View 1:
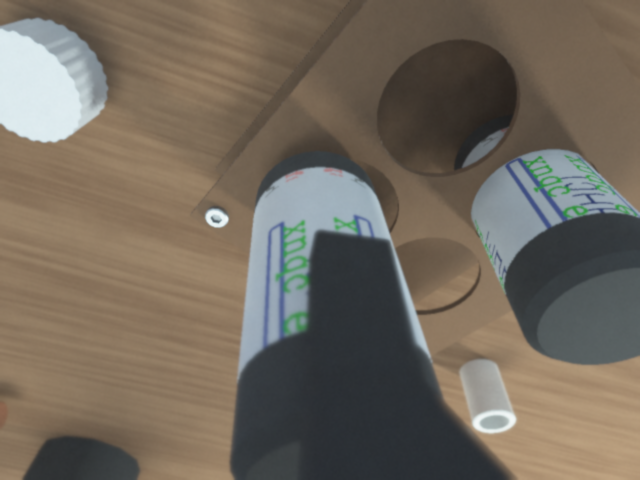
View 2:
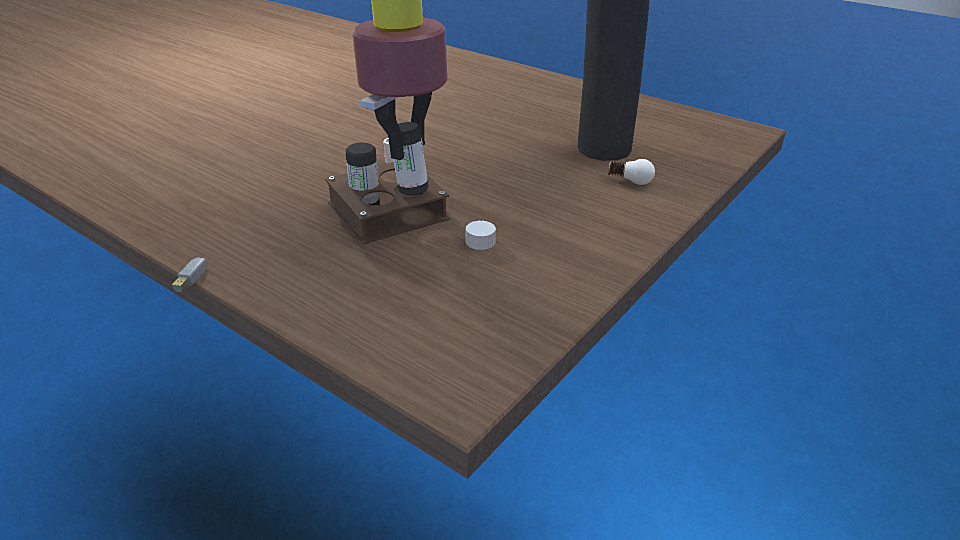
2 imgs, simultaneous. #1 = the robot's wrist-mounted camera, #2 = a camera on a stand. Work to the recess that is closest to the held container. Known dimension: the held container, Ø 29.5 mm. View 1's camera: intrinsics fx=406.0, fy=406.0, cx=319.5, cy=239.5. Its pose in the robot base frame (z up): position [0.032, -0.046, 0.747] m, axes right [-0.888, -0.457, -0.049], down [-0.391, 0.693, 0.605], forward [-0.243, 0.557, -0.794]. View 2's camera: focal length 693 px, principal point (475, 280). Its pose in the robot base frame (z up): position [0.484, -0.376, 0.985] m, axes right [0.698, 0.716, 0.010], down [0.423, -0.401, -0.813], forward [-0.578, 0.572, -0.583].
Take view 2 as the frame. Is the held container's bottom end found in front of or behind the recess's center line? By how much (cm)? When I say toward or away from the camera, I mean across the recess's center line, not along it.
in front, 0.68 cm

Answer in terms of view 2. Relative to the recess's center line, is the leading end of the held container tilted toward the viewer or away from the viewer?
toward

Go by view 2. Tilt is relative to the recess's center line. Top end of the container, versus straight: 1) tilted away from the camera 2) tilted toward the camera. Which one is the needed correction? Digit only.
2

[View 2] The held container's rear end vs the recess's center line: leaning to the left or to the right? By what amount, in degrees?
left, 6°

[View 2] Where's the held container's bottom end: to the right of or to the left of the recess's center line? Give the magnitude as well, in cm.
right, 0.37 cm

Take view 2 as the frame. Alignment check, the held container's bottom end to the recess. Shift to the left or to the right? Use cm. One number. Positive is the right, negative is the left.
-0.37
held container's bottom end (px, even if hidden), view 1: (315, 201)
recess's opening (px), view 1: (339, 211)
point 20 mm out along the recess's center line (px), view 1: (338, 260)
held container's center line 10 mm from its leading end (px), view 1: (318, 225)
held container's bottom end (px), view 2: (413, 190)
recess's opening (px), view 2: (410, 189)
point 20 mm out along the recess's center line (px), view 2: (409, 171)
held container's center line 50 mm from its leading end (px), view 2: (406, 141)
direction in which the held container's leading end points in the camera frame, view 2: [0.10, 0.84, 0.53]
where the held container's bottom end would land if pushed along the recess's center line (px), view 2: (414, 192)
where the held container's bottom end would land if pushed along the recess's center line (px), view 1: (316, 195)

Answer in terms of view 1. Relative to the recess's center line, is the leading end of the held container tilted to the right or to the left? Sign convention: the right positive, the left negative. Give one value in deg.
-7

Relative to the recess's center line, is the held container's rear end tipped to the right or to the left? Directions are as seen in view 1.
right

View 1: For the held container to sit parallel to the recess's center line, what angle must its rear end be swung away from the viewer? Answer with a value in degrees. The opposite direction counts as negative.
-1
